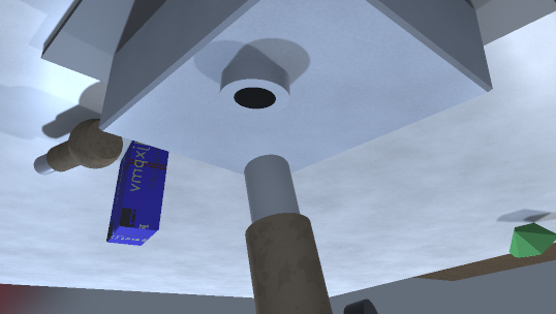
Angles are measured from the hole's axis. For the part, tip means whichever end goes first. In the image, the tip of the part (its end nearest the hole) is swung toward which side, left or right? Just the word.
left
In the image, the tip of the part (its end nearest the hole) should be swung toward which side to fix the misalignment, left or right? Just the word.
right
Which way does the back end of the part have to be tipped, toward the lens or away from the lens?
Away from the lens
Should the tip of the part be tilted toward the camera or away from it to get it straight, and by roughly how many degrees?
Toward the camera, 13°
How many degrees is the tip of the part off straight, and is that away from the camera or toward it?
13°, away from the camera
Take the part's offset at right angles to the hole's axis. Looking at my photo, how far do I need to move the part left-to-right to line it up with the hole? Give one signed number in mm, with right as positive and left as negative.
-3.6 mm
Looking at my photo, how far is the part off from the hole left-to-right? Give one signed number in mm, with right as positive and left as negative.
+3.6 mm
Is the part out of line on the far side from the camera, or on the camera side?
On the camera side, 14.9 mm.
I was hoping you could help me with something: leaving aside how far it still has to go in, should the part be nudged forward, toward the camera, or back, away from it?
back
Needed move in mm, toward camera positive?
-14.9 mm
